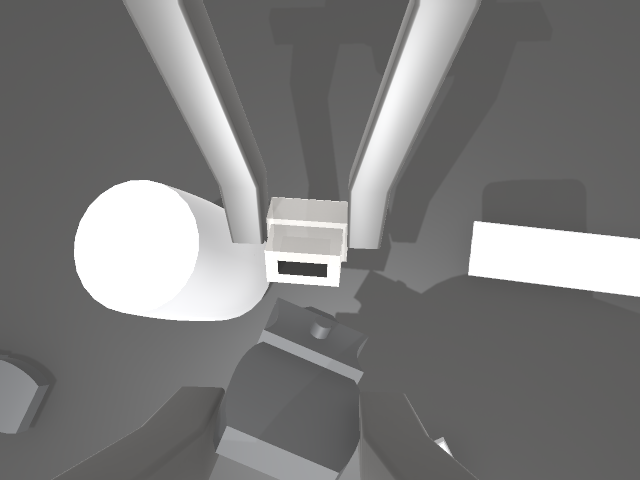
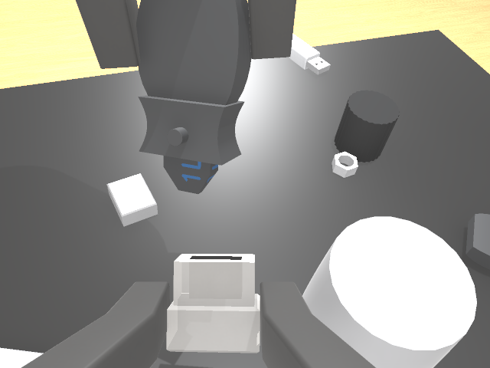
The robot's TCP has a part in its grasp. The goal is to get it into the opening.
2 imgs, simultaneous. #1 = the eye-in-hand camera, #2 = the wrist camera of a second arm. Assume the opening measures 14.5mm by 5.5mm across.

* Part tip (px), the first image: (320, 314)
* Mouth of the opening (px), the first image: (302, 269)
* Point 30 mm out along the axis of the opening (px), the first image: (288, 352)
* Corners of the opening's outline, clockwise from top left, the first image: (277, 260), (327, 264), (327, 277), (278, 273)
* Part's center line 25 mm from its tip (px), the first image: (303, 372)
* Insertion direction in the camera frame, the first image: [0.10, -0.66, 0.74]
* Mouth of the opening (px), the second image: (216, 257)
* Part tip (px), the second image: (190, 191)
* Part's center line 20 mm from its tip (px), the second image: (191, 119)
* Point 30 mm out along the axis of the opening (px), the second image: (216, 151)
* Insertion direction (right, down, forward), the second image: [0.00, 1.00, 0.01]
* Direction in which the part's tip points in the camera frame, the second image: [-0.06, 0.95, 0.31]
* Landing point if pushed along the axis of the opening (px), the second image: (189, 259)
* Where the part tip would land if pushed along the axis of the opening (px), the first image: (326, 264)
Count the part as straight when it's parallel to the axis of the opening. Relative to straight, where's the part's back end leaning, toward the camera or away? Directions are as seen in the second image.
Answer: It's leaning toward the camera.
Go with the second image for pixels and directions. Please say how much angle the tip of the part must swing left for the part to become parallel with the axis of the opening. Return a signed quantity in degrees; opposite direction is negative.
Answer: -1.7
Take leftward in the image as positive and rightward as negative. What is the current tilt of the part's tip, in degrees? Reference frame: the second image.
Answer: 1.7°
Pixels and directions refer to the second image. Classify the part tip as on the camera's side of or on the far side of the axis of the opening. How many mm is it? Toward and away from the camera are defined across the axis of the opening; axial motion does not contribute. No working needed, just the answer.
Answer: 1.7 mm to the camera's side
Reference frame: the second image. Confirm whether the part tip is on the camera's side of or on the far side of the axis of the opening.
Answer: Camera's side
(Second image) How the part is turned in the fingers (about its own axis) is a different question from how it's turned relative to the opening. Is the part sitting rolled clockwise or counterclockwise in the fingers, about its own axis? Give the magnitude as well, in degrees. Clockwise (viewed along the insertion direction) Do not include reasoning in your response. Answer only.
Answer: 21.0° clockwise
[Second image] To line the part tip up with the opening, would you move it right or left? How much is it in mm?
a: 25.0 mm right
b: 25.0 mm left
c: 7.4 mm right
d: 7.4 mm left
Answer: c
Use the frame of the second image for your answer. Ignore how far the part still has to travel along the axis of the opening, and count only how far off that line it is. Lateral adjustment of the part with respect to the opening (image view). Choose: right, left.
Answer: Right
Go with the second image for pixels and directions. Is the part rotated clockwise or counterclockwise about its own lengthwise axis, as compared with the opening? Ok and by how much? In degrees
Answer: 18.9° clockwise
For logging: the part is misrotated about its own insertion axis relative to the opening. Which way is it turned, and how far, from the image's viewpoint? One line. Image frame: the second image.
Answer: clockwise 18.9 degrees
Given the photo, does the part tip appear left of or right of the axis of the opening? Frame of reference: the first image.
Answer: Right
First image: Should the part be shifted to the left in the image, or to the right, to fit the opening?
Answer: It should be shifted to the left.
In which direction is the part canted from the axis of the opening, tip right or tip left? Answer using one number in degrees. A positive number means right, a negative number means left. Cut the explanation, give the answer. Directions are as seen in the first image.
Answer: 5.6
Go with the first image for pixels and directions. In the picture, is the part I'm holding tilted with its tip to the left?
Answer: No
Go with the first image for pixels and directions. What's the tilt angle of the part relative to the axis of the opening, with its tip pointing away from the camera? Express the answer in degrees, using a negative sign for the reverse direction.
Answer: 17.0
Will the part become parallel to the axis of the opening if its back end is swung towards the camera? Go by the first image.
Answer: No
